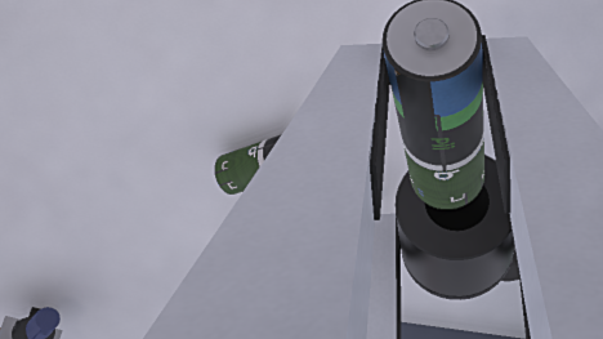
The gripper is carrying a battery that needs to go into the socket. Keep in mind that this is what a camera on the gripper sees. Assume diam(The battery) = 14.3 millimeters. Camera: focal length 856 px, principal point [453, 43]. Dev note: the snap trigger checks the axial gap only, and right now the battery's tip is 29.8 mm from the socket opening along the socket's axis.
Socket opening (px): [456, 201]
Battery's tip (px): [447, 174]
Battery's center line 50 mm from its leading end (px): [431, 36]
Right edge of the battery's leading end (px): [484, 172]
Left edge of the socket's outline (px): [424, 201]
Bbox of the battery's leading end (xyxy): [410, 140, 484, 209]
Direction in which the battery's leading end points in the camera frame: [0.04, 0.52, 0.85]
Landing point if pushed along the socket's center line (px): [449, 240]
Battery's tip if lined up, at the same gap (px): [455, 131]

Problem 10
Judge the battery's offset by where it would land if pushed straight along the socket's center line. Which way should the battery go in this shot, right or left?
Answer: It should go right.

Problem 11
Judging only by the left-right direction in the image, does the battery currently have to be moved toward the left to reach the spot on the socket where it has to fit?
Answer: No

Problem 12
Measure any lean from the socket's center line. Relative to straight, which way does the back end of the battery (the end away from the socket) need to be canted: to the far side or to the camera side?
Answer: Far side

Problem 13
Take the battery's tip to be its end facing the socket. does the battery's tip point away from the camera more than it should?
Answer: yes

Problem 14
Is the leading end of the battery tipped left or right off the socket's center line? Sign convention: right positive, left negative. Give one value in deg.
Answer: 2

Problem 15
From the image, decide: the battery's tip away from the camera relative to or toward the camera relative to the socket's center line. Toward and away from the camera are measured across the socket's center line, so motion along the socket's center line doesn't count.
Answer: Toward
